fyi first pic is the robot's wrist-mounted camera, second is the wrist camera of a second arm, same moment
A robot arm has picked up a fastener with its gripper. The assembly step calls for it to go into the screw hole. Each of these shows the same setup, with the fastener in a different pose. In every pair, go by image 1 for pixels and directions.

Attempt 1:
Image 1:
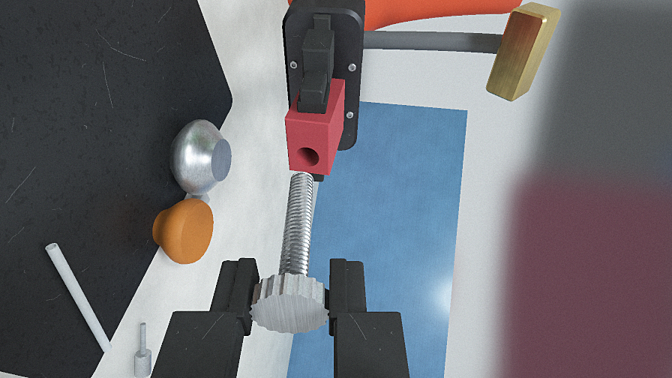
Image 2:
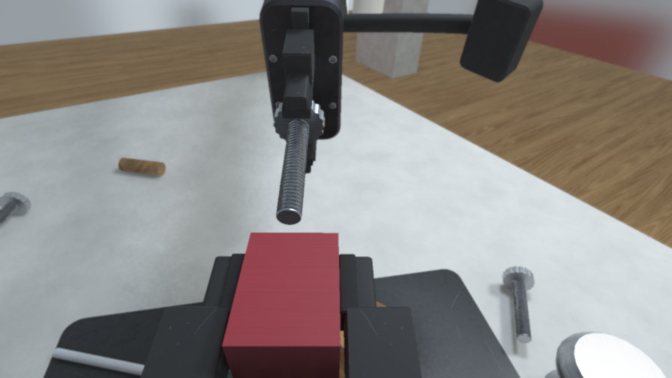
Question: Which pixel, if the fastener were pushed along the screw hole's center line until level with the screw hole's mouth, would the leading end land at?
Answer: (310, 156)

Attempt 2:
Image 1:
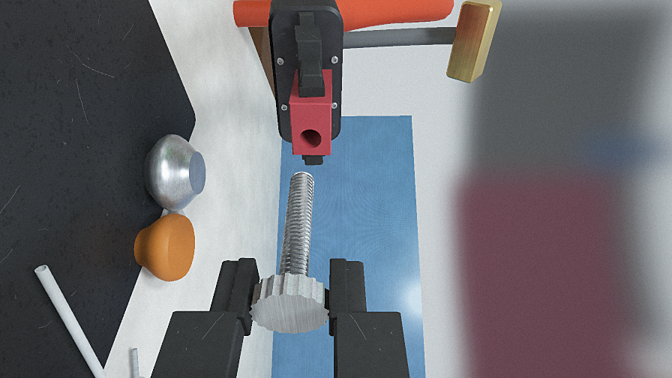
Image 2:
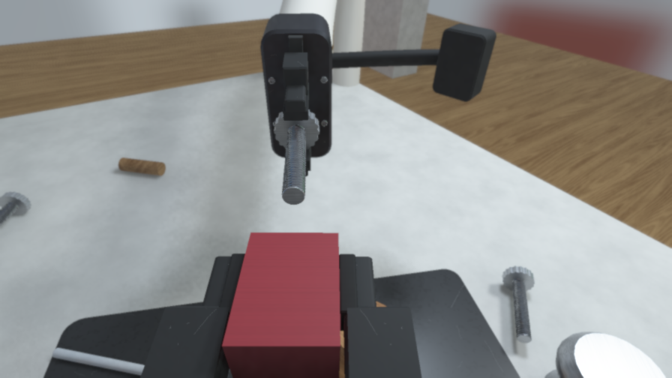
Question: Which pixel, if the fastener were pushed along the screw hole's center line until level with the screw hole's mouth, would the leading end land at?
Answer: (307, 137)

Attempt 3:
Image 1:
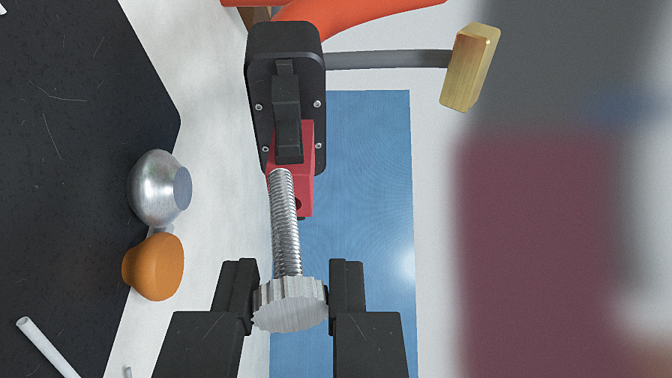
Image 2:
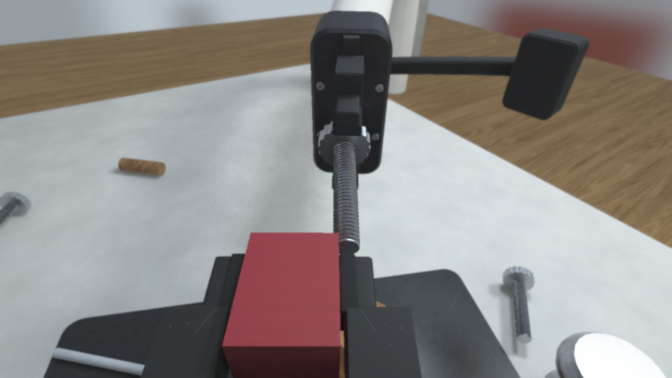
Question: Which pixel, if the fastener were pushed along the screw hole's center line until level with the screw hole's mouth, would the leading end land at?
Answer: (280, 169)

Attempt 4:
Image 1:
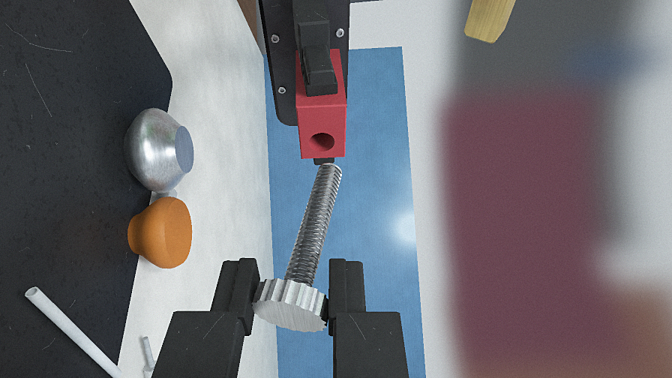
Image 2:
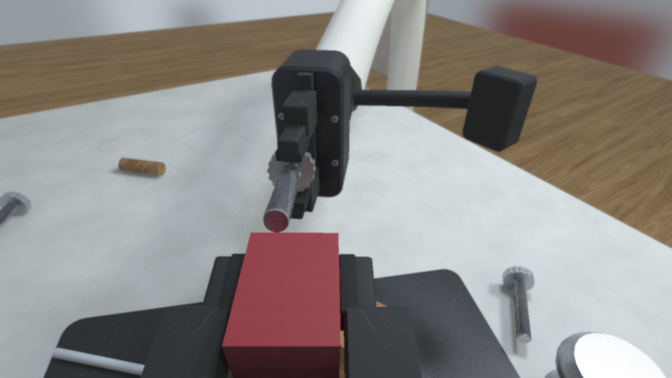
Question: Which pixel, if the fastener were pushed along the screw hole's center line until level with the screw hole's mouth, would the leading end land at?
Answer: (328, 148)

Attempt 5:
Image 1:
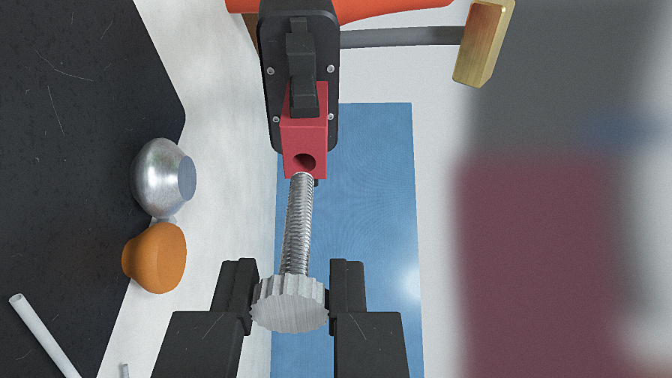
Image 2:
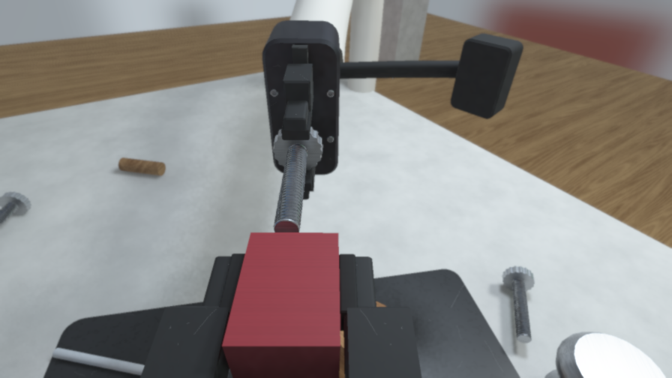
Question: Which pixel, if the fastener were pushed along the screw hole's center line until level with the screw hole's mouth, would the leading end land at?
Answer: (303, 163)

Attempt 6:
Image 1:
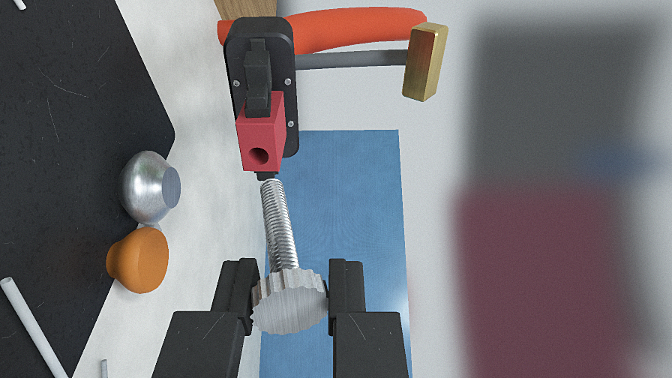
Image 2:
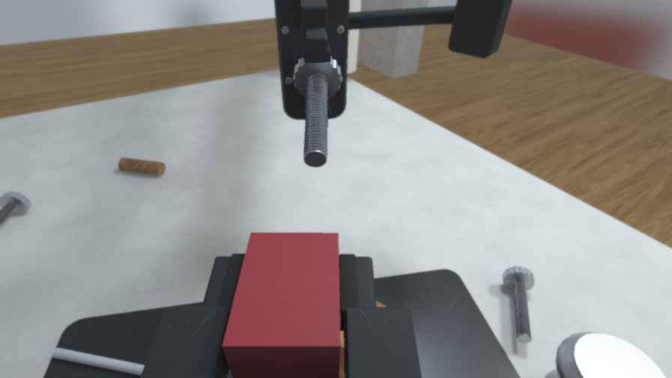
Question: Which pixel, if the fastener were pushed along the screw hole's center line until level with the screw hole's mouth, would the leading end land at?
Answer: (281, 140)
